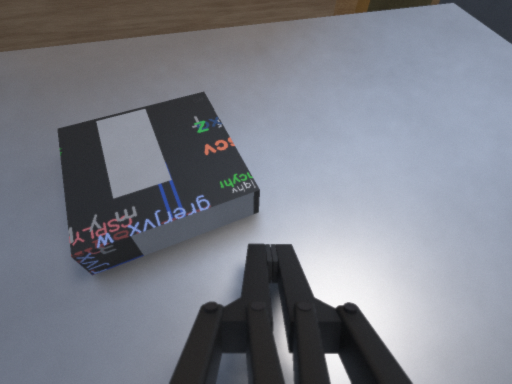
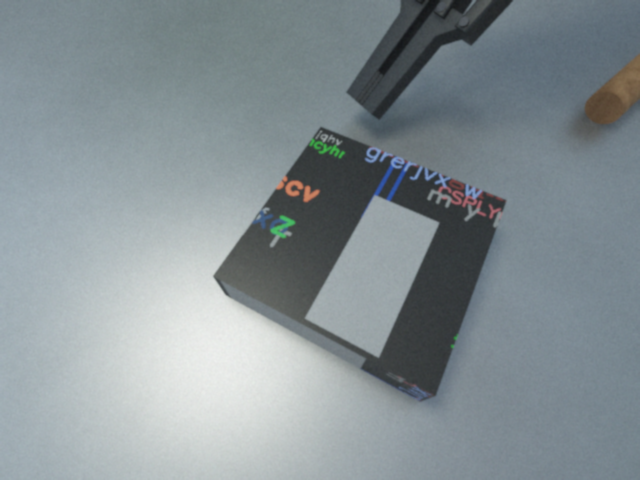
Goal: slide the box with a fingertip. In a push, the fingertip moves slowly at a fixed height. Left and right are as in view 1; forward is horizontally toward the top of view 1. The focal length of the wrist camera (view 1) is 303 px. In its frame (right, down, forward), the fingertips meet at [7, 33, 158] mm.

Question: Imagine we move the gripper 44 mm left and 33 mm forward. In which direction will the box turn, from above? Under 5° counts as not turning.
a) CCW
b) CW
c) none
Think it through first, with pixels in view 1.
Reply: The push goes from [269, 254] to [192, 200].
In view 1, it goes mostly left.
The center of mass is at [156, 169].
The push's line passes through the center of mass.
Pushing left, through the center of mass, slides it with almost no turn.
Answer: c
